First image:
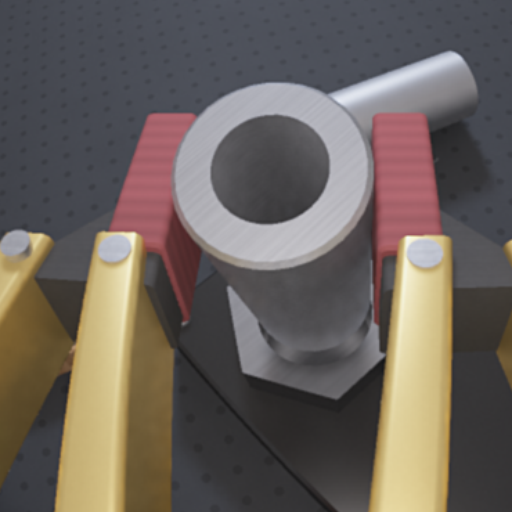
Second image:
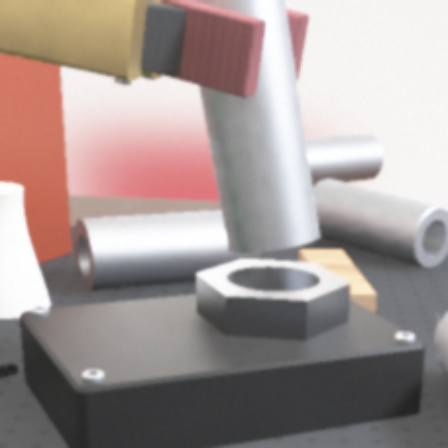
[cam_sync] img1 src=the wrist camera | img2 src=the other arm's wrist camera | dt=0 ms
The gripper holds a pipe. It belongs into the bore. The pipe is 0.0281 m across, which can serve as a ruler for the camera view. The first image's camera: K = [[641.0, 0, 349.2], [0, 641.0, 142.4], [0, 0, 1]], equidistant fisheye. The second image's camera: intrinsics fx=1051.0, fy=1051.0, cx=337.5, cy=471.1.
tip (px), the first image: (311, 293)
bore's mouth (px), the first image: (314, 311)
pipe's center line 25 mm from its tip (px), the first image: (301, 263)
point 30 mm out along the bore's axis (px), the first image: (306, 254)
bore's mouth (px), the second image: (273, 278)
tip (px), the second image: (274, 242)
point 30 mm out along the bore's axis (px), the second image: (275, 179)
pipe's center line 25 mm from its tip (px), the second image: (260, 158)
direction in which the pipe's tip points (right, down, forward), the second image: [0.14, 0.92, 0.37]
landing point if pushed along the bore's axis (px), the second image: (273, 278)
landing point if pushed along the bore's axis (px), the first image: (314, 311)
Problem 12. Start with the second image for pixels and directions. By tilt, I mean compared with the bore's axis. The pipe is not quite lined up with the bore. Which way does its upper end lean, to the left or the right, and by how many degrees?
To the left, 10.9°
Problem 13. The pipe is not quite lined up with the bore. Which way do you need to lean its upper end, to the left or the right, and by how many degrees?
To the right, 10.9°
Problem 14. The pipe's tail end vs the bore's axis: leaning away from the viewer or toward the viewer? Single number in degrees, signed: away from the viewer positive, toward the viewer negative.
4.8
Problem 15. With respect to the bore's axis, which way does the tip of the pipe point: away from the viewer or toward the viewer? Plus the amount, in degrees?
toward, 4.8°
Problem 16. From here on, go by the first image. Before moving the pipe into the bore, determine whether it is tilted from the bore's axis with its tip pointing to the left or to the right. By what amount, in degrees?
right, 2.7°
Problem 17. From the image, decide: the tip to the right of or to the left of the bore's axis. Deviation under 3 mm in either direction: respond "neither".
neither
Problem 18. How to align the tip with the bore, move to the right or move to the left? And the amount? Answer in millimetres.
0 mm
